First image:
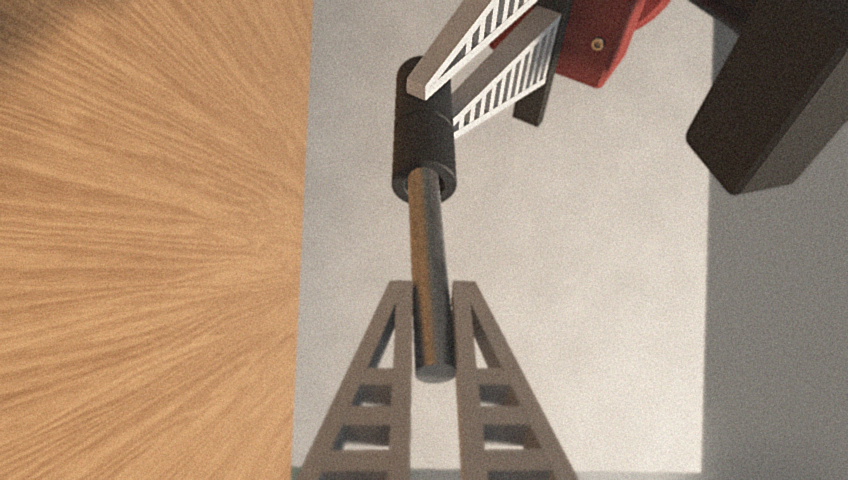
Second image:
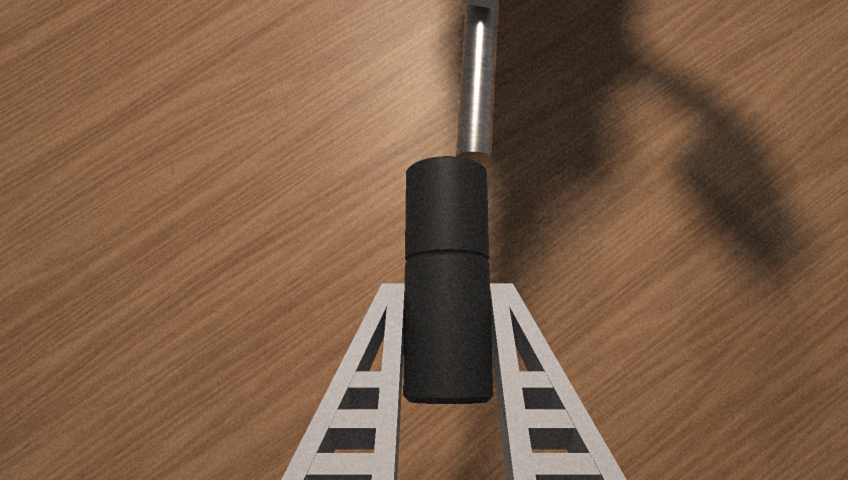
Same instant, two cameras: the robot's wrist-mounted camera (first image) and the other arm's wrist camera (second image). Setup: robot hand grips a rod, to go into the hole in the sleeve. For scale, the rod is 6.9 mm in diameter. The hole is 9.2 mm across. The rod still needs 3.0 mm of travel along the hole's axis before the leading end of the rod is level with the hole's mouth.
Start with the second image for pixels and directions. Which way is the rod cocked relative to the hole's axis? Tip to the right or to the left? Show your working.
Tip at (473, 158)
30 mm back along its center line: (481, 21)
If it were straight, that would be at (470, 25)
The difference has a component of 10.6 px to the right
At about 4.82 px/mm, that's 10.6 / 4.82 = 2.2 mm
Its rear end leans asin(2.2 / 30) = 4° that way, so its tip points to the left
=> left

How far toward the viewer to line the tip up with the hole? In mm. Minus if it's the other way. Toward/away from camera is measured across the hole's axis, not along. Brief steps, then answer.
The second image: tip at (473, 158), hole at (446, 171)
The first image: tip at (423, 179), hole at (424, 185)
Let g be the gap along the axis, d the offset away from the second image's camera, and s the offset to the right in the second image
s ≈ 5.3 mm
In the second image it looks 2.6 mm out along the axis: 0.92 g - 0.38 d + 0.01 s = 2.6
In the first image it looks -0.2 mm across the axis (right is positive): -1.0 d + 0.08 s = -0.2
Solving: g = 3.0 mm, d = 0.6 mm
=> +0.6

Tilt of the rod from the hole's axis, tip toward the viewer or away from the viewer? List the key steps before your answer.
Tip at (473, 158)
30 mm back along its center line: (481, 21)
If it were straight, that would be at (470, 25)
The difference has a component of 3.4 px toward the viewer
At about 3.2 px/mm, that's 3.4 / 3.2 = 1.1 mm
Its rear end leans asin(1.1 / 30) = 2° that way, so its tip points away from the viewer
=> away
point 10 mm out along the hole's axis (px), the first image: (424, 218)
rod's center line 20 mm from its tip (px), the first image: (427, 246)
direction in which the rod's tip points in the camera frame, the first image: [-0.05, -0.76, 0.65]
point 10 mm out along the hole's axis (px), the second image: (445, 124)
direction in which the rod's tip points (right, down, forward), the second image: [-0.07, 0.98, -0.20]
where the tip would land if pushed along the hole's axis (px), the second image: (473, 172)
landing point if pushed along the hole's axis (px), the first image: (423, 169)
